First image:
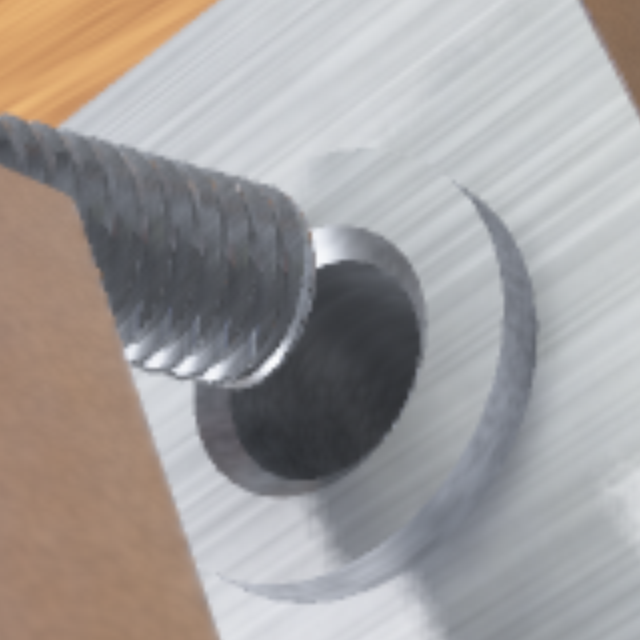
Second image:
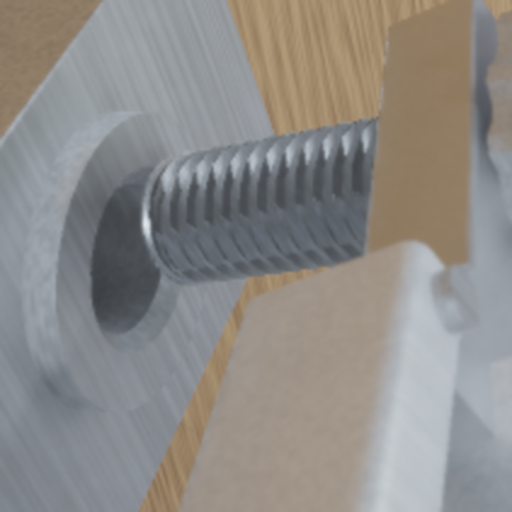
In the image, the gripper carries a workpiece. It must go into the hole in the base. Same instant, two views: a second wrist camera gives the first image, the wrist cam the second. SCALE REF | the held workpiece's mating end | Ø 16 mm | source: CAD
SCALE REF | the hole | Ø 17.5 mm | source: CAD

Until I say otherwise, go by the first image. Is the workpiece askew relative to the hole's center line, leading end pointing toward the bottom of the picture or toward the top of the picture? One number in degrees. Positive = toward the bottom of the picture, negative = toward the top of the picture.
-15

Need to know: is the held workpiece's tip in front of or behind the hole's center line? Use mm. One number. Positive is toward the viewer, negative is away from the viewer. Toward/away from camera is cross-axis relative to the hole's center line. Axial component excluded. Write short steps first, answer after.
The first image: leading end at x=254, y=289, hole at x=306, y=358
The second image: leading end at x=182, y=219, hole at x=142, y=258
Let g be the gap along the axis, d the offset away from the first image's camera, and s the offset downward in the first image
s ≈ -2.4 mm
In the first image it looks 5.9 mm out along the axis: 0.7 g + 0.72 d + 0.01 s = 5.9
In the second image it looks -4.9 mm across the axis (down is positive): -0.99 d - 0.16 s = -4.9
Solving: g = 3.0 mm, d = 5.3 mm
Answer: -5.3

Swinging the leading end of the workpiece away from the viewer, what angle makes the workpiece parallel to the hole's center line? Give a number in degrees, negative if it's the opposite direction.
6
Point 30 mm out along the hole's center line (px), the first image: x=38, y=194
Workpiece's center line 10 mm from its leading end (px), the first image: x=147, y=262
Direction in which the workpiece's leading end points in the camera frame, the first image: [0.85, 0.26, 0.45]
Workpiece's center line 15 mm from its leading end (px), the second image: x=281, y=203
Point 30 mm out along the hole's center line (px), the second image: x=379, y=272
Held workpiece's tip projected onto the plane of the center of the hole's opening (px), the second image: x=160, y=218
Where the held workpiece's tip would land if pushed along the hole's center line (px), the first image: x=278, y=304

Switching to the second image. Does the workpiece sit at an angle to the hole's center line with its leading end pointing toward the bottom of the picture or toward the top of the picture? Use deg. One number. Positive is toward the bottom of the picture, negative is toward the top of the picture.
9
